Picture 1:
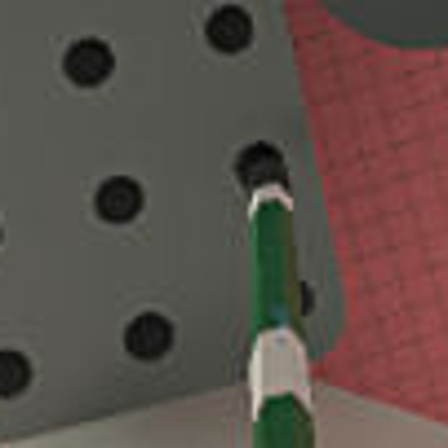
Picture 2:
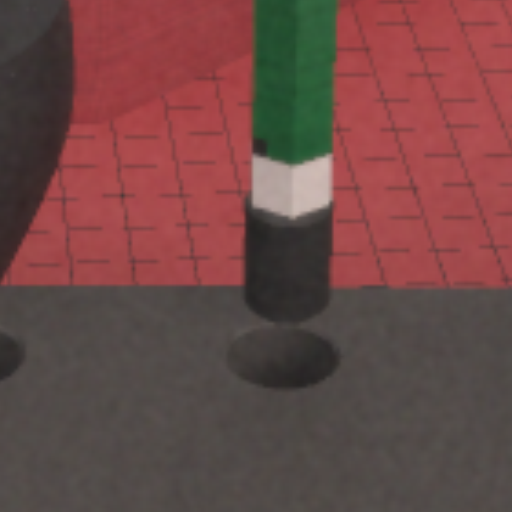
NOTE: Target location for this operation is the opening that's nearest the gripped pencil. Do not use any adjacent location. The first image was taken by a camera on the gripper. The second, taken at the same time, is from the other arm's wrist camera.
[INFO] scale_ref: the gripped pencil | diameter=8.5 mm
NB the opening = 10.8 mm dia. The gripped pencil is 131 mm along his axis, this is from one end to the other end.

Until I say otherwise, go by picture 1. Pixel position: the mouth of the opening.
(260, 166)
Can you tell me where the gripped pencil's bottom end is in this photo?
(269, 176)
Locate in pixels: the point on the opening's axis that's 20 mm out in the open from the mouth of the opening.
(266, 210)
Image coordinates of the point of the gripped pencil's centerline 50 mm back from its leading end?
(276, 307)
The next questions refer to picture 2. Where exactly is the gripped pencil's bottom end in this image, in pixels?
(286, 304)
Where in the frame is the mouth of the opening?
(282, 354)
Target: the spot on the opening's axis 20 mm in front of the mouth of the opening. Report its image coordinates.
(291, 179)
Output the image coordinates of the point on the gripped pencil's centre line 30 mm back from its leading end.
(293, 35)
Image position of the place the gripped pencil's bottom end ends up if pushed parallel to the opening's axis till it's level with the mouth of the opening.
(284, 345)
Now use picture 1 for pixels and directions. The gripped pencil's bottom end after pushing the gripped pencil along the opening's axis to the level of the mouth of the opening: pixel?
(267, 166)
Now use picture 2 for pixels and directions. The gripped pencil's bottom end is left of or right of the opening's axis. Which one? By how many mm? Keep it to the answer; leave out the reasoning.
0 mm
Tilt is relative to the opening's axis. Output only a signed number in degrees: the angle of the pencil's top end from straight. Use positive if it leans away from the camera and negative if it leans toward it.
-2
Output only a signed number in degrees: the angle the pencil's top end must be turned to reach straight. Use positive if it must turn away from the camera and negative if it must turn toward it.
2
